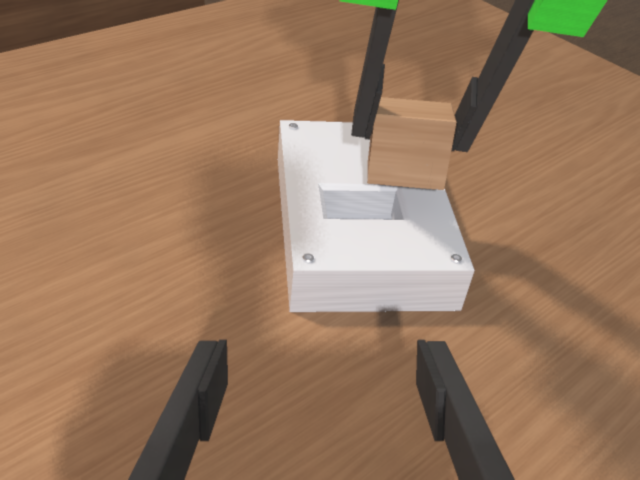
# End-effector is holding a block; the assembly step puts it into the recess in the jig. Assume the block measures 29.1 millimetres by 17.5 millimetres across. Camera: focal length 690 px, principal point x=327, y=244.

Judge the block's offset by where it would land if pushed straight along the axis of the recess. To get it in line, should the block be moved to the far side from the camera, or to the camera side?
To the camera side, 8 mm.

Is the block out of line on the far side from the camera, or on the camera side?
On the far side from the camera, 8 mm.

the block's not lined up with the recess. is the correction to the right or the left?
to the left

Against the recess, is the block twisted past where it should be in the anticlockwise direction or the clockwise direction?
clockwise

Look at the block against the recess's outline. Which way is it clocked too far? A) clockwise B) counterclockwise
A

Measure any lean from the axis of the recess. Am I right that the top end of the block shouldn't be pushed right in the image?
No

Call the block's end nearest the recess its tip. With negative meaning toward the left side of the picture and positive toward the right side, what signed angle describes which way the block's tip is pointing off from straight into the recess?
+3°

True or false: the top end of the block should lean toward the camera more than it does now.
True

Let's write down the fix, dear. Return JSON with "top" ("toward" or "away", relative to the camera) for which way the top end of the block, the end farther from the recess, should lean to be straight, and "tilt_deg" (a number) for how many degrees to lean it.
{"top": "toward", "tilt_deg": 9}

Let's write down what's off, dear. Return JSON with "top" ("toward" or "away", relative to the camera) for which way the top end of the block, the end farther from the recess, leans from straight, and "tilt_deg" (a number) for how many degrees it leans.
{"top": "away", "tilt_deg": 9}
